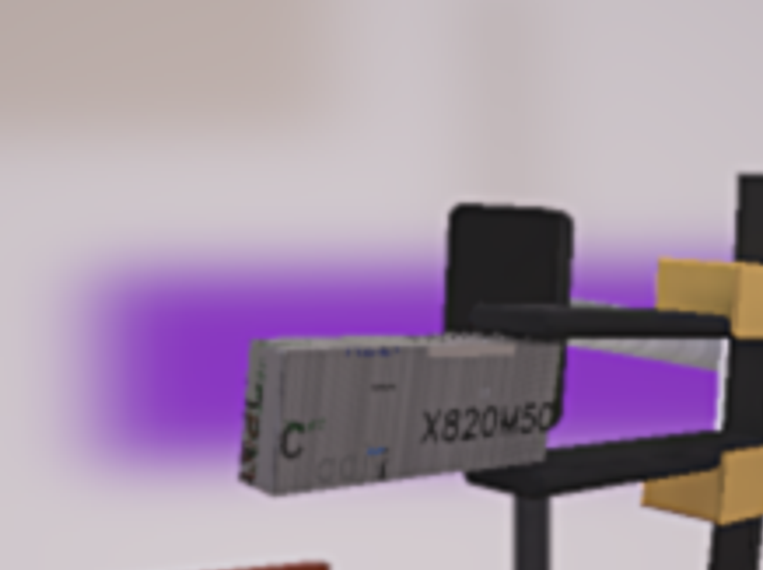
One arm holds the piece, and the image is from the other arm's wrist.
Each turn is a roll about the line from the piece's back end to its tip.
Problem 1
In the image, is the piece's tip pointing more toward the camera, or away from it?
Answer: toward
